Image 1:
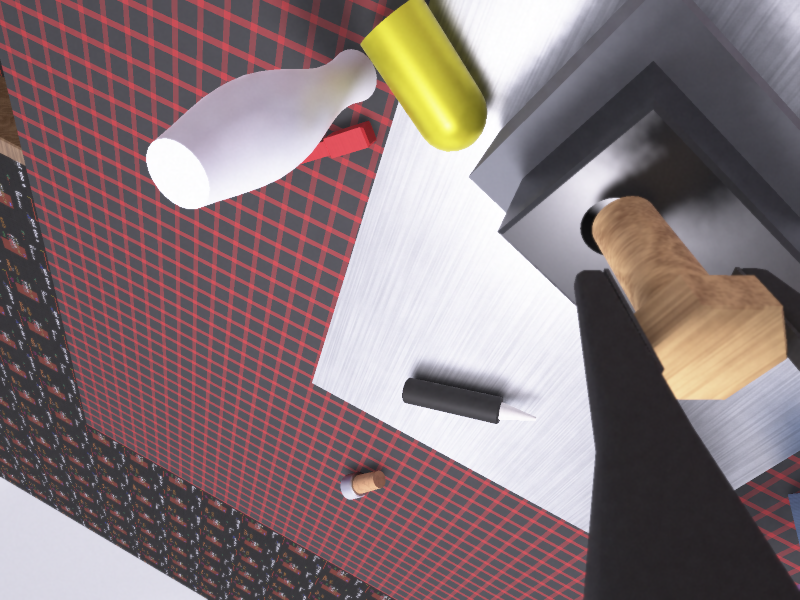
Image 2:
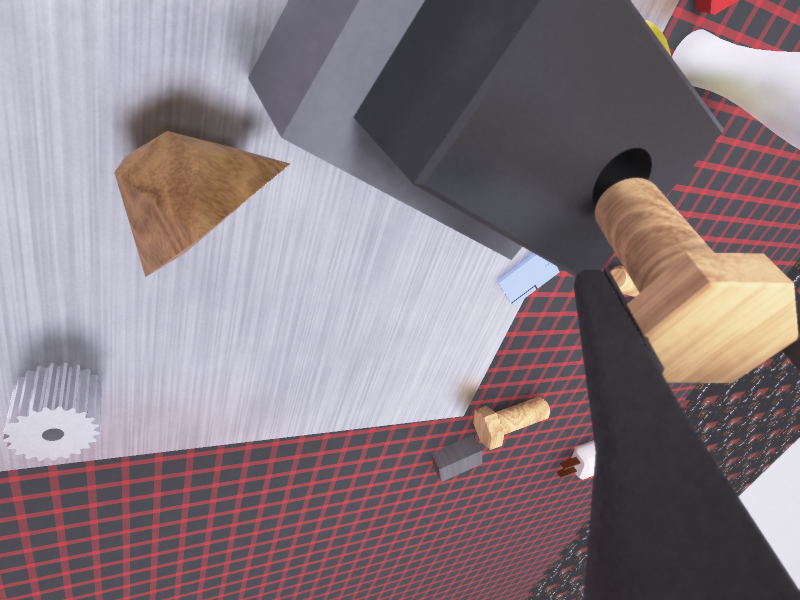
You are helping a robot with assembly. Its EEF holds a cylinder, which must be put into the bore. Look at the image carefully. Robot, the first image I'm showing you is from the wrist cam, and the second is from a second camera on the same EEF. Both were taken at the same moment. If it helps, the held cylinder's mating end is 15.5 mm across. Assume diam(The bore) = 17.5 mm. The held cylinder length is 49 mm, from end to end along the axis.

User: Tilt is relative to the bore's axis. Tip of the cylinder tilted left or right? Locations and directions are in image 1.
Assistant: Left
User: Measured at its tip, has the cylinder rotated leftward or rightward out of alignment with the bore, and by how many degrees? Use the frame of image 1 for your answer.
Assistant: Leftward, 21°
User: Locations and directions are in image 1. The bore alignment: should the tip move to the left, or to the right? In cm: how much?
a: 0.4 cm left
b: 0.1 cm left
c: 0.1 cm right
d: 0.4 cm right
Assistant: b
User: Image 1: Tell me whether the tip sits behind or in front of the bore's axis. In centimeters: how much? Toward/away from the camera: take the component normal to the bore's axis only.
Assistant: 0.4 cm in front
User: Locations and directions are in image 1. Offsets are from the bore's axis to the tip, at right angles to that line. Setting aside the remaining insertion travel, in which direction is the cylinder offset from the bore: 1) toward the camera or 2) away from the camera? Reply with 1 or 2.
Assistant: 1
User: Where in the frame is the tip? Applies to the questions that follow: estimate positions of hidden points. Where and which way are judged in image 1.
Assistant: (620,219)
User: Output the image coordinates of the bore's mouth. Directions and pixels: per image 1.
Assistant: (614,228)
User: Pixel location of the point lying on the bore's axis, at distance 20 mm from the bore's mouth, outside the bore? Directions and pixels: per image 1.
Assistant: (610,267)
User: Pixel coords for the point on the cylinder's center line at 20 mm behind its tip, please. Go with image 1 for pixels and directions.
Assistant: (651,264)
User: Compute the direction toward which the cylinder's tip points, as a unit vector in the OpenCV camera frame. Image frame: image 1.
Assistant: [-0.01, -0.62, 0.79]
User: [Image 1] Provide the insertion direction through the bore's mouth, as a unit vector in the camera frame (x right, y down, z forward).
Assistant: [0.36, -0.56, 0.75]
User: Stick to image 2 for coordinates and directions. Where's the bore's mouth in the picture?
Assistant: (622,181)
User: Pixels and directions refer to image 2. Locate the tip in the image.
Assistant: (624,203)
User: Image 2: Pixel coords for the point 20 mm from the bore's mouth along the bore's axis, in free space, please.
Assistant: (684,221)
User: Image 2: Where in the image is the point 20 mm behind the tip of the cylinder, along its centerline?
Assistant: (656,247)
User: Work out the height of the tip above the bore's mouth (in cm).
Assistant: 0.3
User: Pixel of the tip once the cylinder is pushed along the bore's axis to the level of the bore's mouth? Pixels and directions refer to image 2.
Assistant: (615,197)
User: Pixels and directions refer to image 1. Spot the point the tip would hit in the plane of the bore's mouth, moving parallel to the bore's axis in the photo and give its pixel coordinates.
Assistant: (621,214)
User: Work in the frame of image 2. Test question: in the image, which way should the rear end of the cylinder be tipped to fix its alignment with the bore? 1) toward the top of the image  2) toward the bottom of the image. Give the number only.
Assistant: 1
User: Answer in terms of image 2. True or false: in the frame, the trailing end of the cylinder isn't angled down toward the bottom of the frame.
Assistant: False
